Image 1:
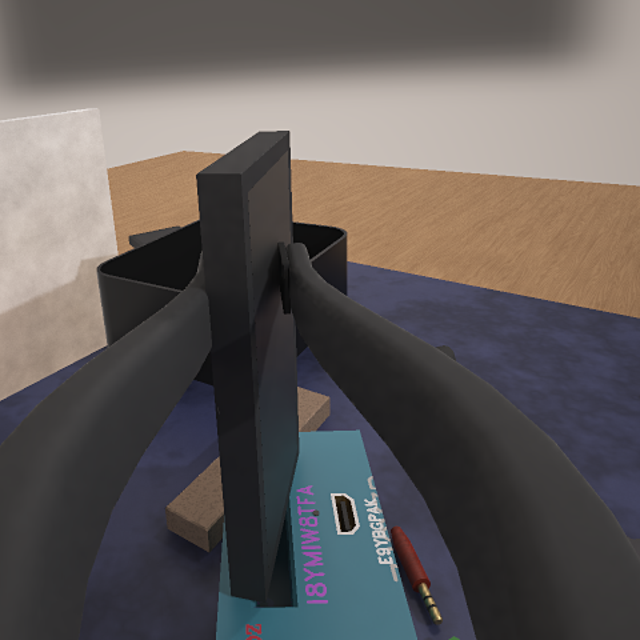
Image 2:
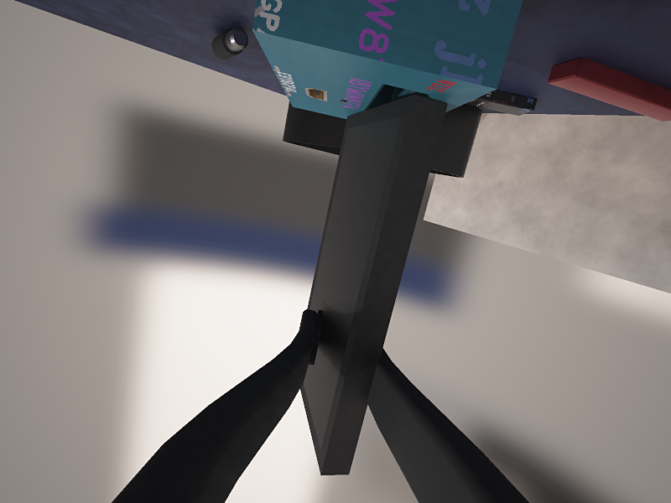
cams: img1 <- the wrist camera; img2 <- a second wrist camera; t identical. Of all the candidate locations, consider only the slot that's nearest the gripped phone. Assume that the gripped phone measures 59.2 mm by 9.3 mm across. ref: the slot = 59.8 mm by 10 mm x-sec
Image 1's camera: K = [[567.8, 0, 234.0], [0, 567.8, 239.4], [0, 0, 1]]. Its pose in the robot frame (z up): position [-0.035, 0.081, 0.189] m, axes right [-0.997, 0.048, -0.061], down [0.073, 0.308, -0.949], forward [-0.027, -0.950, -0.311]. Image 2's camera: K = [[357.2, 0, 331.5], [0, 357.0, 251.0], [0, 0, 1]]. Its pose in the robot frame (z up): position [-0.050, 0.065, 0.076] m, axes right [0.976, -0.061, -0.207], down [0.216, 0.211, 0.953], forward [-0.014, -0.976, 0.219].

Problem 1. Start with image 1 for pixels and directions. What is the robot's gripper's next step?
Twist the gripped phone 13° anticlockwise, as seen from its rear end. Then guide it straight in.
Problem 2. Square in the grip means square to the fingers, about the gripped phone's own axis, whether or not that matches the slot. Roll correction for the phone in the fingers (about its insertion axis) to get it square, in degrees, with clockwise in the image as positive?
-14°
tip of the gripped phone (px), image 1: x=270, y=514
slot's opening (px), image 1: x=271, y=514
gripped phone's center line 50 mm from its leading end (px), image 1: x=263, y=372
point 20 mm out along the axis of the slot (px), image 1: x=268, y=461
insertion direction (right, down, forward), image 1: [0.06, 0.95, 0.31]
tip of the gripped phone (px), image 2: x=386, y=111
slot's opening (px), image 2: x=385, y=110
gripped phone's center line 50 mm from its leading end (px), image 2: x=352, y=258
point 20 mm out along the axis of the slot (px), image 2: x=371, y=172
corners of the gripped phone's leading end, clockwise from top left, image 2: x=347, y=115, x=414, y=93, x=448, y=103, x=369, y=121
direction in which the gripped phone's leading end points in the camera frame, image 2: [0.21, -0.95, -0.22]
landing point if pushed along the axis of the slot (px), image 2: x=386, y=110
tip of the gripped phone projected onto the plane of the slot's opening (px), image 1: x=270, y=514
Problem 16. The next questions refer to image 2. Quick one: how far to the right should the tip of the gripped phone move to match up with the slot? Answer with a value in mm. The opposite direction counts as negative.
-0.2
